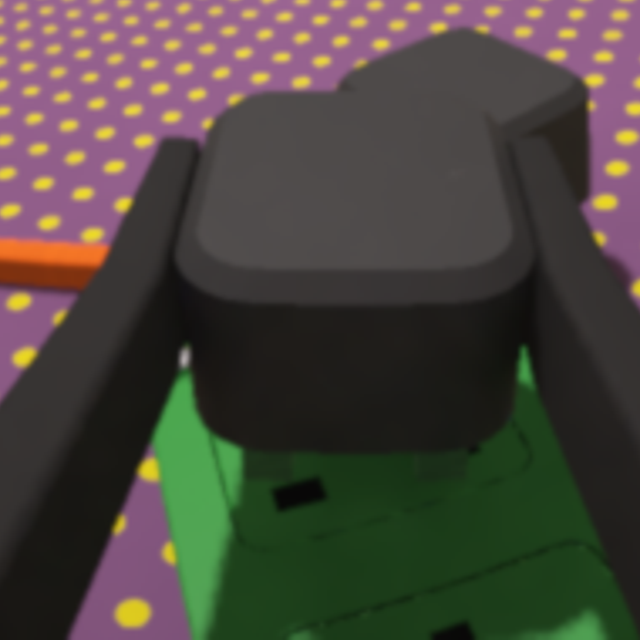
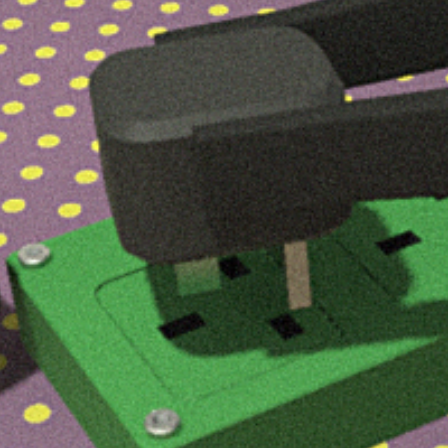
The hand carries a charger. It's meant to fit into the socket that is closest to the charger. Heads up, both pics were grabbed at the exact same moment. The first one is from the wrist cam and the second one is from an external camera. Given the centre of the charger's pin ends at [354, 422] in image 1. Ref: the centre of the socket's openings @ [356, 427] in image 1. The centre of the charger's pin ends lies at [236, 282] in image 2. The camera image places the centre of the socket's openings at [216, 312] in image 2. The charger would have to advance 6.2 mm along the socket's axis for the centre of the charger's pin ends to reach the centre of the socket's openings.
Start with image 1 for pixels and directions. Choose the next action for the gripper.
Tilt the charger's back end 7 deg left, pivoting on its tip. Twist it 16 deg counterclockwise, as seen from its back end. Move the charger 4.6 mm away from the camera. Then guide it straight in.
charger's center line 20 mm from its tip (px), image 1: [354, 319]
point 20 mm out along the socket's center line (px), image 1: [337, 332]
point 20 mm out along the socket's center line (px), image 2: [208, 229]
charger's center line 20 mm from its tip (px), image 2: [226, 189]
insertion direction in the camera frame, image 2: [0.04, 0.73, 0.68]
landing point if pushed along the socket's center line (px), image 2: [238, 307]
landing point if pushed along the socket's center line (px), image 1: [360, 450]

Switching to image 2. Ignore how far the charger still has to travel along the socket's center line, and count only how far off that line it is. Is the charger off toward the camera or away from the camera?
away from the camera

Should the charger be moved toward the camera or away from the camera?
toward the camera
